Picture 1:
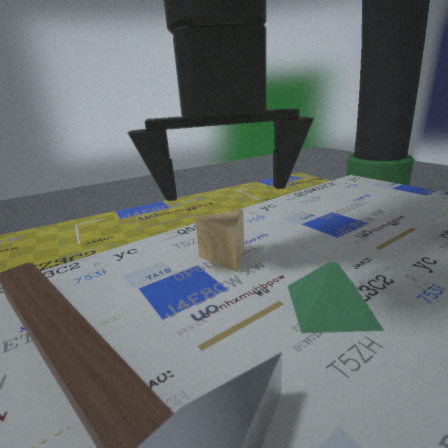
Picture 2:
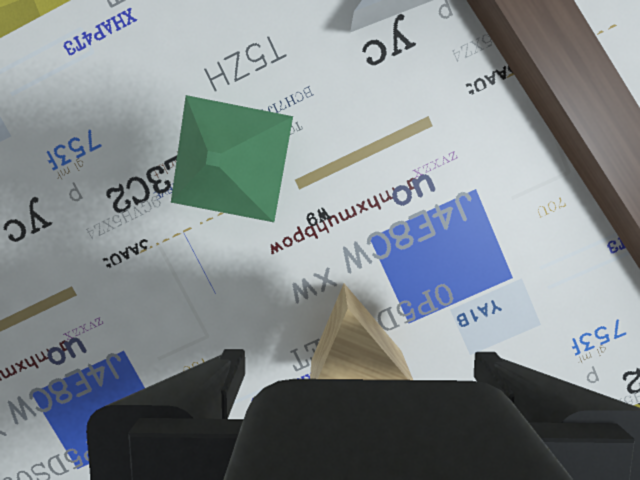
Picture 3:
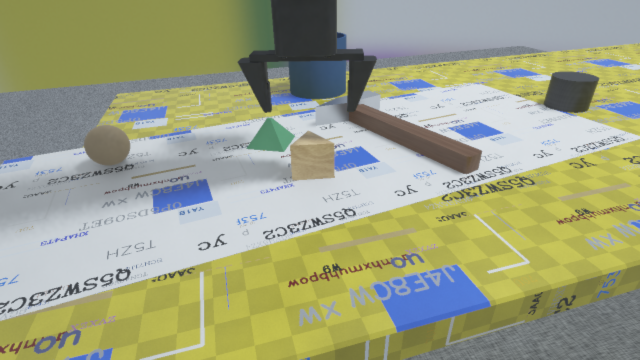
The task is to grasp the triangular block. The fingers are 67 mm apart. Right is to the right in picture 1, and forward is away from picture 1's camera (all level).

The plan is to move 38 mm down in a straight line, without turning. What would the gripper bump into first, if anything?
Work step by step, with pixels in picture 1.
Path of the gripper's tip: (226, 193) to (230, 243)
Height above the table: 57 mm to 19 mm
Nothing is in the way.
Answer: Nothing
